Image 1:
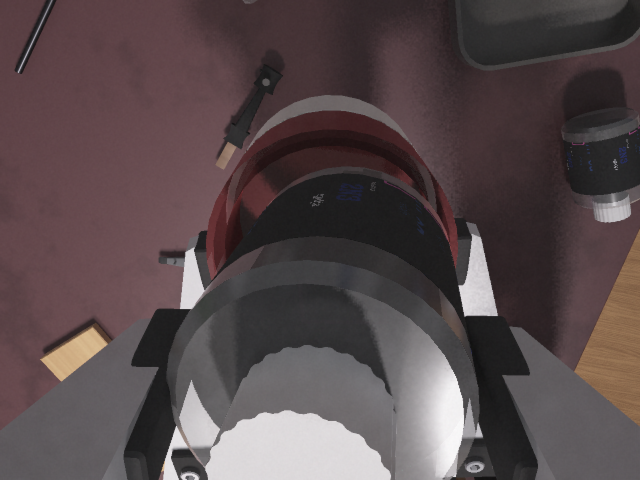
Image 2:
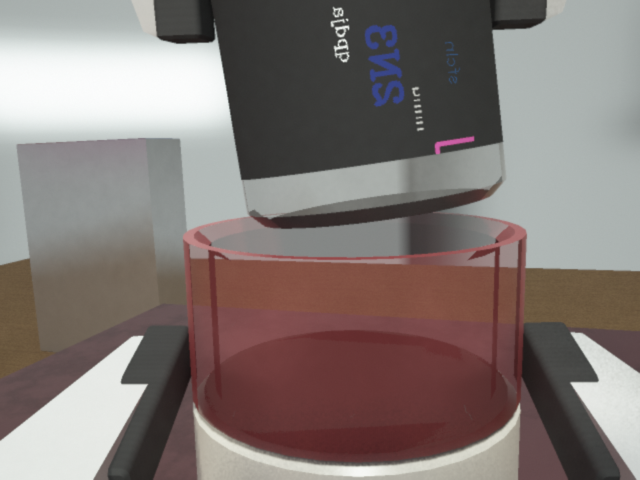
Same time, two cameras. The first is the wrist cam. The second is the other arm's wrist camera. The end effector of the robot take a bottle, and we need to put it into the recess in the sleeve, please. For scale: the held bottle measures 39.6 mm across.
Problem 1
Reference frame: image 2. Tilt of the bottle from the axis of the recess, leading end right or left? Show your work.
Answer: Leading end at (375, 206)
30 mm back along its center line: (348, 7)
If it were straight, that would be at (374, 4)
The difference has a component of 25.5 px left
At about 6.78 px/mm, that's 25.5 / 6.78 = 3.8 mm
Its back end leans asin(3.8 / 30) = 7° that way, so its leading end points right
Answer: Right

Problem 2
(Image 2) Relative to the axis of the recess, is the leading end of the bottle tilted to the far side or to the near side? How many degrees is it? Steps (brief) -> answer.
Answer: If it were straight, the bottle would be seen about 84° from end-on
It's seen about 84° from end-on
Its back end leans 84 - 84 = 0°
Answer: 0°

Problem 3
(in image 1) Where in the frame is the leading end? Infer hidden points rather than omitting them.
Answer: (350, 260)

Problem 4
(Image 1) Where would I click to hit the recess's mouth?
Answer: (331, 255)

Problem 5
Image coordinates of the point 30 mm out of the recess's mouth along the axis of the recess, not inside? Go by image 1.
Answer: (332, 328)

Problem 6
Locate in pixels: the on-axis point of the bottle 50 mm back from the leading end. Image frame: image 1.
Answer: (312, 424)

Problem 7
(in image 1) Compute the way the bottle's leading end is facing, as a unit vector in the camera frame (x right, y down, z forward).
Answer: [0.14, -0.36, 0.92]

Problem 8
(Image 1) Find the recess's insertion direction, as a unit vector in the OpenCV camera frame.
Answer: [0.01, -0.36, 0.93]

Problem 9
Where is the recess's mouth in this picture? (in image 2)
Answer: (351, 227)

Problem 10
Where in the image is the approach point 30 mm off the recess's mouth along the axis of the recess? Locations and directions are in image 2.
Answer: (349, 28)

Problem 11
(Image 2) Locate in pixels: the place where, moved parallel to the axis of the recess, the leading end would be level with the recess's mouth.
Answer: (375, 227)

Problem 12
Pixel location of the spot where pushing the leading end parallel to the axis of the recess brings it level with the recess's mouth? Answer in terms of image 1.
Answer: (349, 254)
